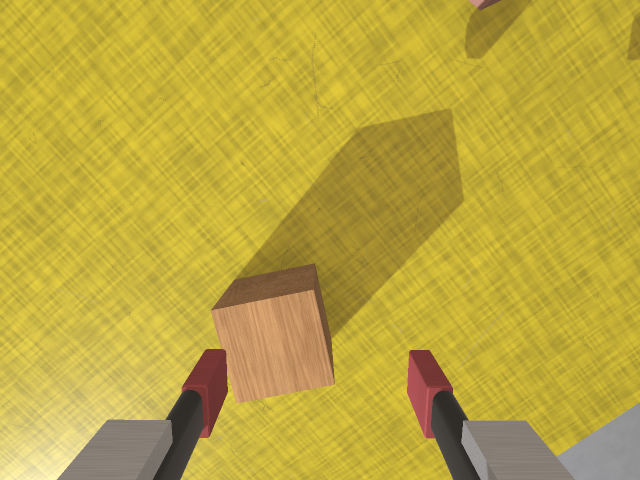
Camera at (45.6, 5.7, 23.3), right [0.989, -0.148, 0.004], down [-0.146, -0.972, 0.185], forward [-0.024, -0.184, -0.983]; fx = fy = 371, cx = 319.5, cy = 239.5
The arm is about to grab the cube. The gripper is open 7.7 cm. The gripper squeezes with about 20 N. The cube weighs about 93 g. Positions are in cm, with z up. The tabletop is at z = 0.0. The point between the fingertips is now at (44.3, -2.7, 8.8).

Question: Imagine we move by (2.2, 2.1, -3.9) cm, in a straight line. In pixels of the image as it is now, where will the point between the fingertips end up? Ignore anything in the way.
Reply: (353, 288)

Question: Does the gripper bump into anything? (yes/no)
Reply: yes

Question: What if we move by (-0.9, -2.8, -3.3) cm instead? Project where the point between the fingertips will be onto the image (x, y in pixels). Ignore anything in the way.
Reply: (309, 387)

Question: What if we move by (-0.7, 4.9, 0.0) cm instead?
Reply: (282, 264)

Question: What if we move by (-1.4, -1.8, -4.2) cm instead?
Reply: (296, 364)
